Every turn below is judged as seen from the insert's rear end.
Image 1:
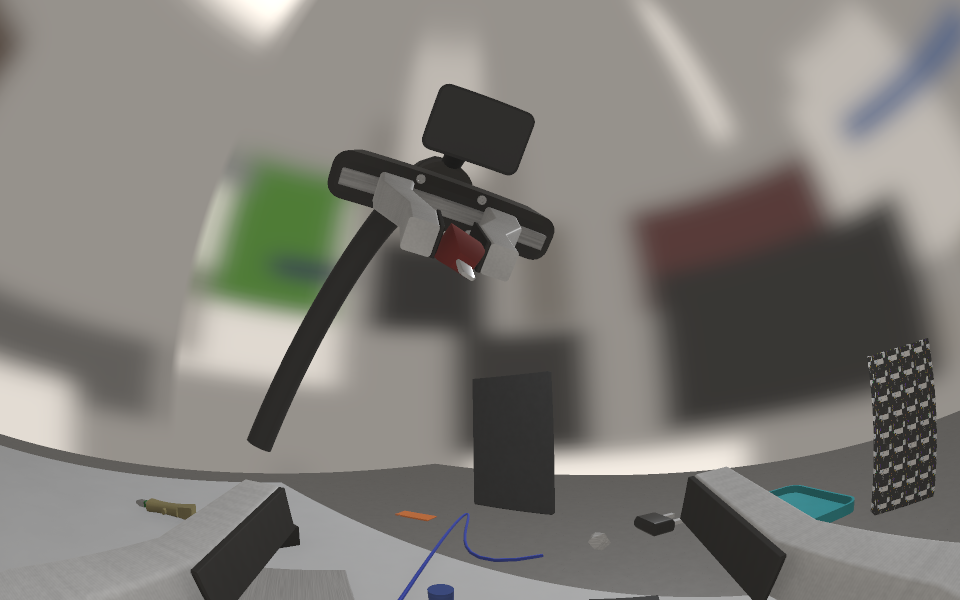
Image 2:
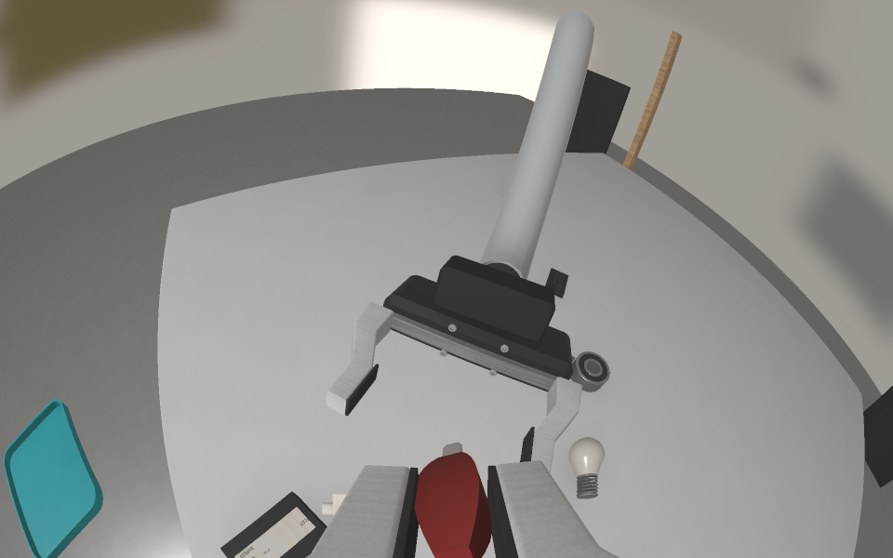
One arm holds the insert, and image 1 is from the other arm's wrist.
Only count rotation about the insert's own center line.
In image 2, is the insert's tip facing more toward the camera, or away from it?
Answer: away

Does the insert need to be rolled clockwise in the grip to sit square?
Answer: yes

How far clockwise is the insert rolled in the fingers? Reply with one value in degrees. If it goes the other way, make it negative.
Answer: -15
